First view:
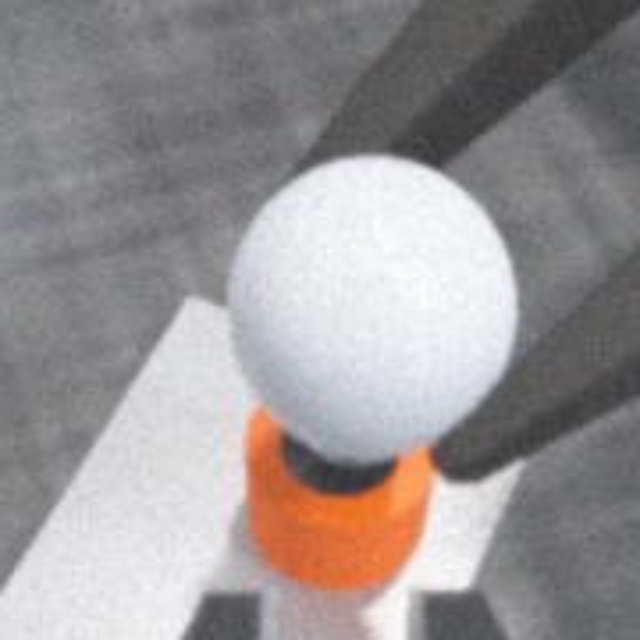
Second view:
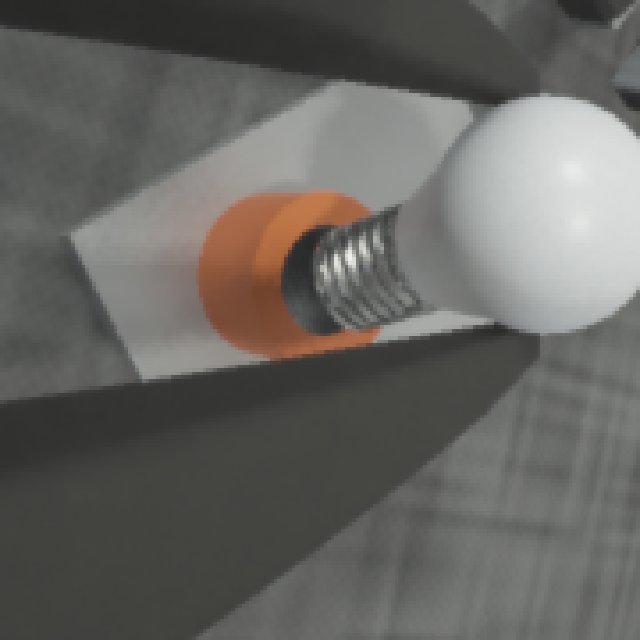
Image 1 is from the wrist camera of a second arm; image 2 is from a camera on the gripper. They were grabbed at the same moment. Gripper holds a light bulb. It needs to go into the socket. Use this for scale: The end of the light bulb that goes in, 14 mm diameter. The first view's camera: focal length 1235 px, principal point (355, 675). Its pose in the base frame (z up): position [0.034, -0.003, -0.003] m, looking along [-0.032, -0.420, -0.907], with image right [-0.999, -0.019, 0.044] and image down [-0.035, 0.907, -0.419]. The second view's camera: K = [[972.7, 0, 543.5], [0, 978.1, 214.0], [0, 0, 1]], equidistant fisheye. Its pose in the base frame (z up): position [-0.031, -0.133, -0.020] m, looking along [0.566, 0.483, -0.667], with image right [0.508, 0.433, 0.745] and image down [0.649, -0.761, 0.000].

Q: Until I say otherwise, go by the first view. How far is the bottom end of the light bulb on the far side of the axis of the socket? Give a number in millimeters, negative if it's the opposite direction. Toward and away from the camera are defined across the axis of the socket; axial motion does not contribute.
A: +0.6
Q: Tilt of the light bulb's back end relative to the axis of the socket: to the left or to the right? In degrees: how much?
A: right, 2°
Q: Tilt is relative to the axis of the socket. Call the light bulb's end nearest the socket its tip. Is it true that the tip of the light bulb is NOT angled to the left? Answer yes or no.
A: no
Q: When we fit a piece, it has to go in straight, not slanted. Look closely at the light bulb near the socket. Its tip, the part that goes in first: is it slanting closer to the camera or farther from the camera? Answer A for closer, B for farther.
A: B
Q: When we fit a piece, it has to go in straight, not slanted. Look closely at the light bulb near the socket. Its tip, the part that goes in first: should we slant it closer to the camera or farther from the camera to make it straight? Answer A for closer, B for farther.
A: A
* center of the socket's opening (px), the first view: (341, 445)
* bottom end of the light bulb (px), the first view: (352, 409)
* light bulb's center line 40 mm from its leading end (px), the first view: (379, 270)
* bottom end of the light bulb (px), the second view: (348, 280)
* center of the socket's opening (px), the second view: (327, 280)
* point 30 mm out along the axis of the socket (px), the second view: (484, 293)
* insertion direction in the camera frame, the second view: [-0.74, 0.00, 0.67]
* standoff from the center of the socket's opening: 6.4 mm
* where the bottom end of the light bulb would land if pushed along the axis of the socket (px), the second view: (320, 278)
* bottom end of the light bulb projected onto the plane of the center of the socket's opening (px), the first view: (350, 441)
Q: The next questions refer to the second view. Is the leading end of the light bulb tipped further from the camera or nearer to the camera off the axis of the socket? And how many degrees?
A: nearer, 11°
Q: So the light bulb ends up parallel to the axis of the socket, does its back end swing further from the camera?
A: no
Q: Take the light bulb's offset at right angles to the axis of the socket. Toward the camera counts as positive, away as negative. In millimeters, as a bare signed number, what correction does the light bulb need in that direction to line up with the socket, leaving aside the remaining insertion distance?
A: -1.2
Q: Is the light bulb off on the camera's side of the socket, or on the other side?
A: the camera's side
